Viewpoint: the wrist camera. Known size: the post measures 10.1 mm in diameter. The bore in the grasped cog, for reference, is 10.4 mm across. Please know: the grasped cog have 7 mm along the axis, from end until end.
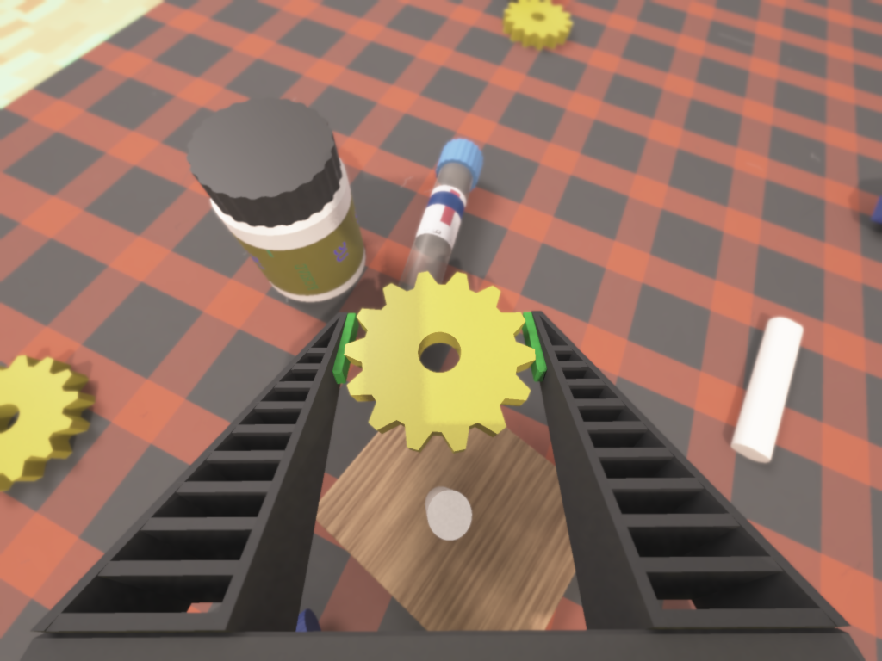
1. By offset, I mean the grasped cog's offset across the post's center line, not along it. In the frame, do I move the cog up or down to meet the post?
down

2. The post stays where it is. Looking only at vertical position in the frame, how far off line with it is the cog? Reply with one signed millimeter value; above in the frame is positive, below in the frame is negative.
+35.3 mm

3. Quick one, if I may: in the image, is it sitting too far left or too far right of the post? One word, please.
left

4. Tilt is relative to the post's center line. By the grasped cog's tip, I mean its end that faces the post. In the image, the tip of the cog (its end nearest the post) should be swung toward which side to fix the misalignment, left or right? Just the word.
left

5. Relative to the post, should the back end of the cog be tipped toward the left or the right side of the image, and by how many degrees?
Toward the right side, 4 degrees

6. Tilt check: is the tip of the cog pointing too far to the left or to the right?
right
